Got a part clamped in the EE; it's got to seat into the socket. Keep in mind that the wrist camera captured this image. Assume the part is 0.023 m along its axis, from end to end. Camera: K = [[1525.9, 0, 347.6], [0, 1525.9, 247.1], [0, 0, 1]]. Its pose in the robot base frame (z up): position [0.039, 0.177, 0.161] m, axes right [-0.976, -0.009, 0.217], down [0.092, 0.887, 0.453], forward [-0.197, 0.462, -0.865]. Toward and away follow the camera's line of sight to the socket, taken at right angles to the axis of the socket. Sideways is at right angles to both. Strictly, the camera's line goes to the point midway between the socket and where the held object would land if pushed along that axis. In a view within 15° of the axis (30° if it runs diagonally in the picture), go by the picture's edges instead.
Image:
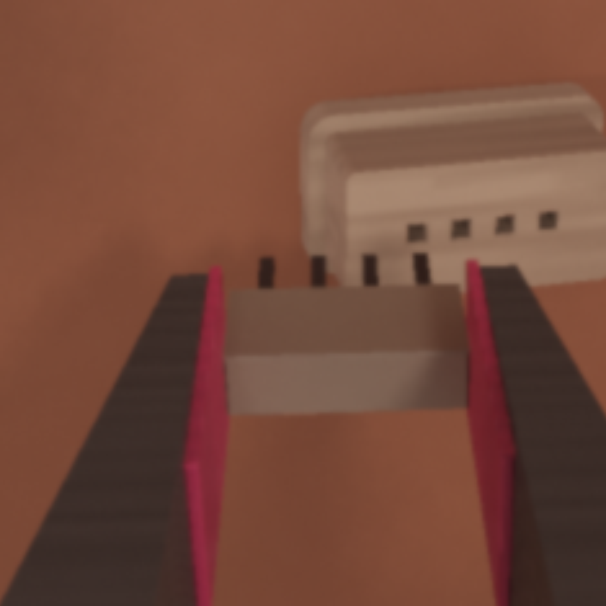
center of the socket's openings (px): [484, 227]
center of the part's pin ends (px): [343, 261]
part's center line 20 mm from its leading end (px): [346, 369]
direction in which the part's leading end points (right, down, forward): [-0.02, -0.47, 0.88]
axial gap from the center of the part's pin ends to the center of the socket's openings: 13.2 mm
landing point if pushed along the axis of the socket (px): [317, 204]
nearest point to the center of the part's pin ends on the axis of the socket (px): [521, 284]
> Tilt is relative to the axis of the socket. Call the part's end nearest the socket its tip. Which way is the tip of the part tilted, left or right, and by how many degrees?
Right, 10 degrees
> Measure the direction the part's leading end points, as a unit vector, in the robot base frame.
[-0.20, 0.00, -0.98]
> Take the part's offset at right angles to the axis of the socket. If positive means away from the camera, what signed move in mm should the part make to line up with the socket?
+12.9 mm
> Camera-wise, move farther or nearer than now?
Farther
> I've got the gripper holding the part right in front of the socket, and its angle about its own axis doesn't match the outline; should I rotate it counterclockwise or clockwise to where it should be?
Rotate it 2° clockwise.
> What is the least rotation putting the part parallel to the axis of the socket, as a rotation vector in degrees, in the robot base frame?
[0, -12, 0]
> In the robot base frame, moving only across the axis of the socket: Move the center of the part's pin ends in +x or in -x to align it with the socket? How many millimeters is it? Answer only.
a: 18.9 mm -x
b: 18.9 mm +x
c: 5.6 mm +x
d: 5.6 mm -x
a
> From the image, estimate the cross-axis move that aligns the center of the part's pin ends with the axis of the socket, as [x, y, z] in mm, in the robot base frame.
[-18.9, 4.7, 0.0]
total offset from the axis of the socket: 19.5 mm
